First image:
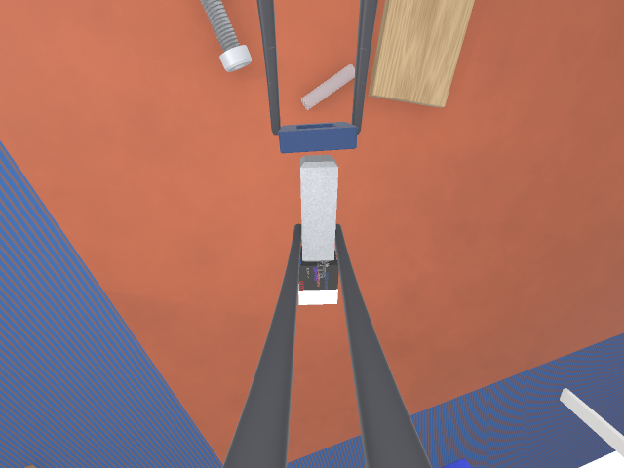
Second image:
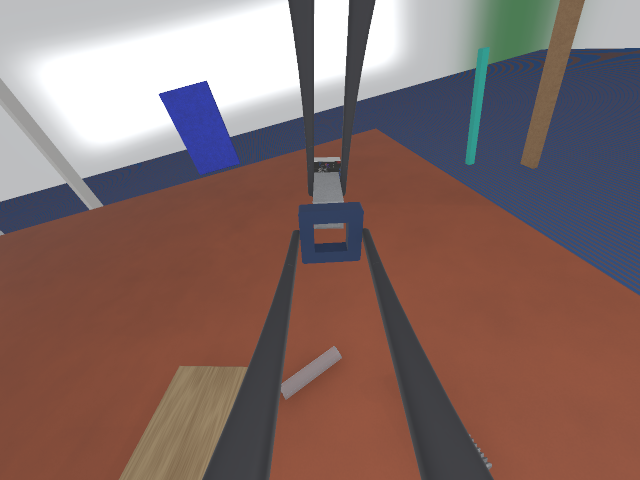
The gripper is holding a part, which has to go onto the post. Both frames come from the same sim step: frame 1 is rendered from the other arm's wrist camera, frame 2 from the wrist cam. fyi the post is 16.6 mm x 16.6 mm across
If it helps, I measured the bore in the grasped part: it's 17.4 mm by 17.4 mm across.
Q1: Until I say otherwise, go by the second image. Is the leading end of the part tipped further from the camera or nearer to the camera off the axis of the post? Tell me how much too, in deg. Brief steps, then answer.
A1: If it were straight, the part would be seen about 30° from end-on
It's seen about 32° from end-on
Its rear end leans 32 - 30 = 2° further from the camera, so its leading end points nearer to the camera
Final answer: 2 degrees nearer

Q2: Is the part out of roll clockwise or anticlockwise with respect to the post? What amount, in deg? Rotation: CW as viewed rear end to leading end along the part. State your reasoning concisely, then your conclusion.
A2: Across its leading end, its midline runs from (300, 231) to (359, 228)
Matched to the post, that would run from (300, 231) to (359, 228)
So it's rolled about 0°
Final answer: 0 degrees

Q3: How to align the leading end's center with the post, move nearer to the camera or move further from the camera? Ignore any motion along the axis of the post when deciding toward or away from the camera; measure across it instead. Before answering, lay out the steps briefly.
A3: The second image: leading end at (329, 229), post at (328, 217)
The first image: leading end at (316, 145), post at (318, 158)
Let g be the gap along the axis, d the offset away from the second image's camera, and s the offset to the right in the second image
s ≈ 0.3 mm
In the second image it looks 6.6 mm out along the axis: 0.46 g + 0.89 d = 6.6
In the first image it looks 5.7 mm out along the axis: 0.97 g + 0.22 d - 0.02 s = 5.7
Solving: g = 4.8 mm, d = 5.0 mm
Final answer: nearer

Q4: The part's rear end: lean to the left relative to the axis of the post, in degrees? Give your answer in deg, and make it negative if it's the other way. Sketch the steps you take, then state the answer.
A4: Leading end at (329, 229)
10 mm back along its center line: (331, 240)
If it were straight, that would be at (330, 239)
The difference has a component of 1.0 px to the right
At about 1.98 px/mm, that's 1.0 / 1.98 = 0.5 mm
Its rear end leans asin(0.5 / 10) = 3° that way, so its leading end points to the left
Final answer: -3

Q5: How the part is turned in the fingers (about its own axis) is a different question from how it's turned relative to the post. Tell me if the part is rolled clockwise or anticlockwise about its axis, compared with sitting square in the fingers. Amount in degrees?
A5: 0 degrees
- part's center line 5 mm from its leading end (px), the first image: (316, 134)
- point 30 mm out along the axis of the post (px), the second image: (330, 248)
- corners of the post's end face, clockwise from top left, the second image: (316, 207), (340, 206), (340, 227), (317, 227)
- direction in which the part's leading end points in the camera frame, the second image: [-0.05, -0.56, 0.83]
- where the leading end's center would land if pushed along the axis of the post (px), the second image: (329, 225)
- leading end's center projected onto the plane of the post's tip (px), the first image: (316, 155)
